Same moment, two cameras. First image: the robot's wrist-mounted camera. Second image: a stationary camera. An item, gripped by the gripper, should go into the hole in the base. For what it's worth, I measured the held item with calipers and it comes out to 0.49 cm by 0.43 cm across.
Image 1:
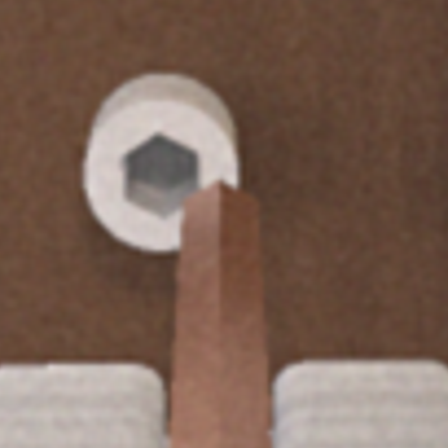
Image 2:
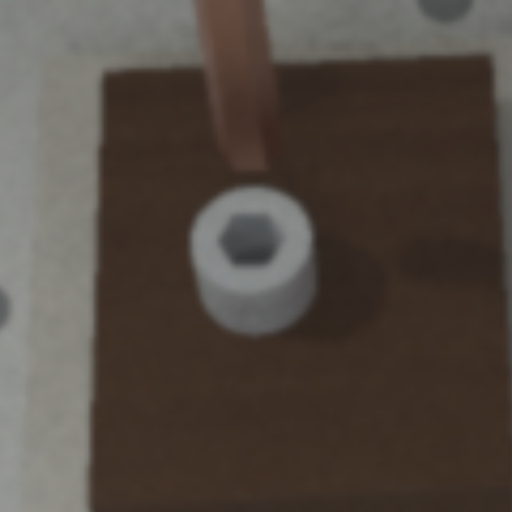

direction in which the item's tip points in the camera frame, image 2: [-0.02, 0.53, 0.85]
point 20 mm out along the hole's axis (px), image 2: (228, 101)
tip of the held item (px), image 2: (251, 148)

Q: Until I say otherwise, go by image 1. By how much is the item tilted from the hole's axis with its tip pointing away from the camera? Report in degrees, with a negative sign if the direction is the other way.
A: 0
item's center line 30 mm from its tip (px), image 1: (220, 410)
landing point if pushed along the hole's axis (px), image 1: (220, 183)
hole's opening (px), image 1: (161, 176)
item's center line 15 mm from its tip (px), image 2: (234, 37)
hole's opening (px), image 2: (251, 239)
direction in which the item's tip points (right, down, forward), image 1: [0.01, -0.44, 0.90]
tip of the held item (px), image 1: (220, 219)
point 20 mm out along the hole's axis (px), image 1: (152, 278)
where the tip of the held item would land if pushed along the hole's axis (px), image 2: (259, 199)
